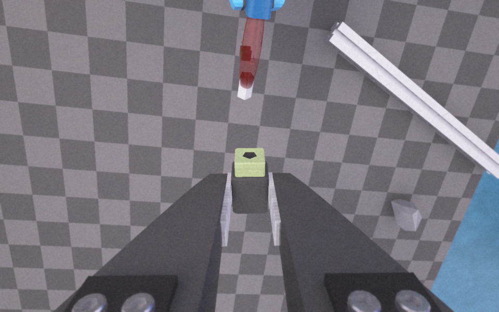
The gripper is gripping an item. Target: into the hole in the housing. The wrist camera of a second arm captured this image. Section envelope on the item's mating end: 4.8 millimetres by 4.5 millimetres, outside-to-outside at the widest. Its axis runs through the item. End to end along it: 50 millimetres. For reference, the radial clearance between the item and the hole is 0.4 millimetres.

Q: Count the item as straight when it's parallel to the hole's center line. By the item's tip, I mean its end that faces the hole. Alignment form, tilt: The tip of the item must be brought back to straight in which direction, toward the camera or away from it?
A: The tip must be brought back 19° toward the camera.
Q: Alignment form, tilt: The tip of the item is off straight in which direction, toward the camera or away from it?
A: The tip is off straight by 19° away from the camera.
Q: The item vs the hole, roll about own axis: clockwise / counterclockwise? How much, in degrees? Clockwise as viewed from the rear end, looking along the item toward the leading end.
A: Unclear from this view: somewhere between 14° clockwise and 20° counterclockwise. I'd look again from closer, or from another side.
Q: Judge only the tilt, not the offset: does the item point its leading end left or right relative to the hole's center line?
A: left
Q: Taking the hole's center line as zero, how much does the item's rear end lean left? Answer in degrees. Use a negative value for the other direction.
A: -8
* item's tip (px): (243, 95)
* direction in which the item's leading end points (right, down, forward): [-0.14, 0.65, 0.75]
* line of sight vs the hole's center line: 60°
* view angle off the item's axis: 53°
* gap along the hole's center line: 23.9 mm
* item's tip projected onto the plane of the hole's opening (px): (245, 155)
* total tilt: 20°
